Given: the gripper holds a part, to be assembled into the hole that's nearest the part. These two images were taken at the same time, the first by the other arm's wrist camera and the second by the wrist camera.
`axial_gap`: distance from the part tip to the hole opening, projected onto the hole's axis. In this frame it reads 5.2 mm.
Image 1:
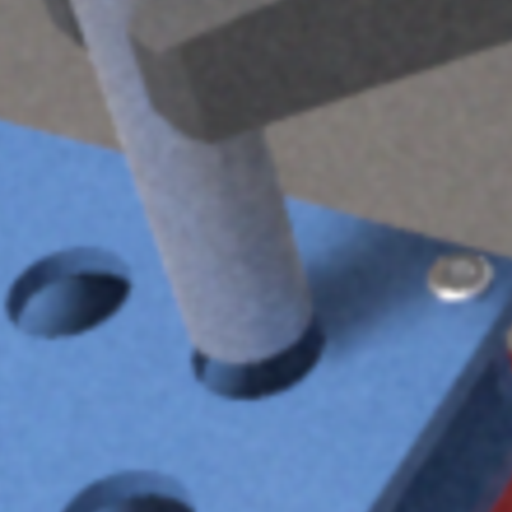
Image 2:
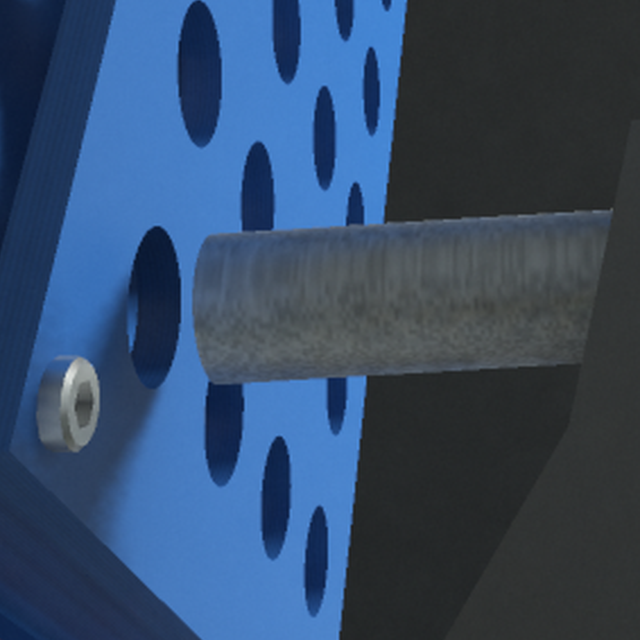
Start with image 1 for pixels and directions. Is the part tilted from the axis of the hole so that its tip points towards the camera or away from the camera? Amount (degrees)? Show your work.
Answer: If it were straight, the part would be seen about 46° from end-on
It's seen about 43° from end-on
Its rear end leans 46 - 43 = 3° towards the camera, so its tip points away from the camera
Answer: Away, 3 degrees
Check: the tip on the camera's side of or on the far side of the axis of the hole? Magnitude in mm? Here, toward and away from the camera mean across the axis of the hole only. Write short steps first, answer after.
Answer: Image 1: tip at (249, 312), hole at (258, 349)
Image 2: tip at (217, 308), hole at (155, 307)
Let g be the gap along the axis, d the offset away from image 1's camera, and s the offset to the right in image 1
s ≈ 0.2 mm
In image 1 it looks 3.8 mm out along the axis: 0.71 g + 0.7 d = 3.8
In image 2 it looks 0.1 mm across the axis (down is positive): 0.95 d + 0.31 s = 0.1
Solving: g = 5.3 mm, d = 0.0 mm
Answer: 0.0 mm
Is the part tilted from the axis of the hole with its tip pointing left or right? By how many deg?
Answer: 0 degrees
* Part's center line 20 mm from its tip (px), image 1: (205, 171)
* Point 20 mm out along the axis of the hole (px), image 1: (212, 205)
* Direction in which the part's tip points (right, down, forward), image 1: [0.10, 0.65, 0.76]
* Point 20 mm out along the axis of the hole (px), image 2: (393, 307)
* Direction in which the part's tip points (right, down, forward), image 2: [-1.00, 0.06, 0.01]
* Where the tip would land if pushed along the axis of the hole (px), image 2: (155, 308)
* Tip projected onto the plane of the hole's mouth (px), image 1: (260, 348)
